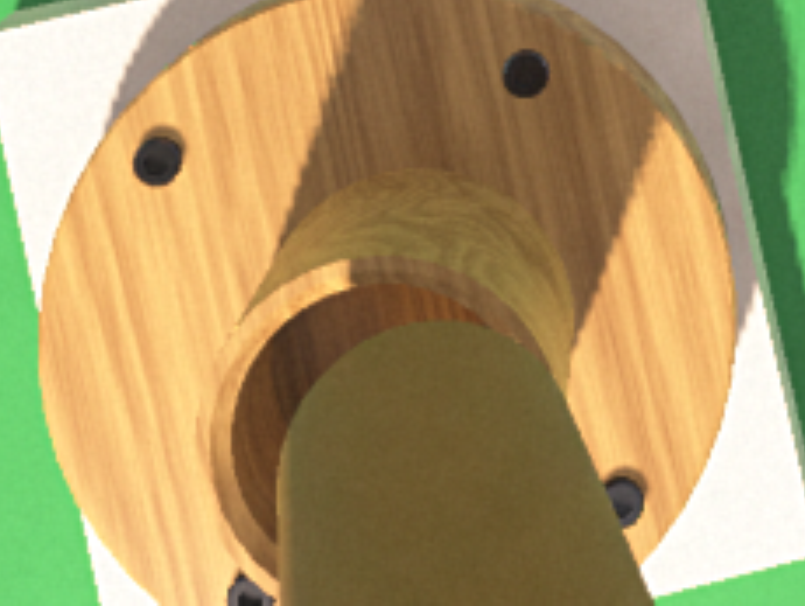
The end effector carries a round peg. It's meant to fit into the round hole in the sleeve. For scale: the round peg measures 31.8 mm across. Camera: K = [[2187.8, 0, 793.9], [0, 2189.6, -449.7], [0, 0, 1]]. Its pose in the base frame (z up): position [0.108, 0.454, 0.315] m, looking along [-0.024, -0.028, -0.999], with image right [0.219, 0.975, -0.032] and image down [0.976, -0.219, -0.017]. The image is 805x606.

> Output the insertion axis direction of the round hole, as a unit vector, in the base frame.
[0.00, -0.11, -0.99]

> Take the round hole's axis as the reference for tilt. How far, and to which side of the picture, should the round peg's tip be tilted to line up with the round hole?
8° to the right

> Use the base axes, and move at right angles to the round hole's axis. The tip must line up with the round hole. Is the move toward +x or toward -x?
-x

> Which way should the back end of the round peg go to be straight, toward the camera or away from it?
Away from the camera, by 5°.

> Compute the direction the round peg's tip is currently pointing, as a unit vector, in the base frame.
[0.00, -0.27, -0.96]

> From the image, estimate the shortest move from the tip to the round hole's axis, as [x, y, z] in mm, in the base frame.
[-0.9, -6.6, 0.7]

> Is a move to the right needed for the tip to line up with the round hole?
No

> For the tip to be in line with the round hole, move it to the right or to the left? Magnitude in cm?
Left, 0.63 cm

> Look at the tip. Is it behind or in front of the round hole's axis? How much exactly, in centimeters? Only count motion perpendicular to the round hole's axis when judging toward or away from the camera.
In front, 0.24 cm

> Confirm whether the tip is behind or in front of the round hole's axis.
In front

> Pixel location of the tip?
(430, 473)

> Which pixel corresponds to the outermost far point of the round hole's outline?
(337, 589)

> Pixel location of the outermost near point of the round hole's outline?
(422, 293)

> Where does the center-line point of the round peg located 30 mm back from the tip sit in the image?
(453, 580)

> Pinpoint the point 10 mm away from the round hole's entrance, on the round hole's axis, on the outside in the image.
(368, 474)

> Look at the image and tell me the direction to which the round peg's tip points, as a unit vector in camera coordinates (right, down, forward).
[-0.23, 0.08, 0.97]

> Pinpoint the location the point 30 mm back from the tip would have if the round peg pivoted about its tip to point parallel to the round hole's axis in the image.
(399, 596)

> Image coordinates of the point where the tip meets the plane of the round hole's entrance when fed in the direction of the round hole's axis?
(440, 433)
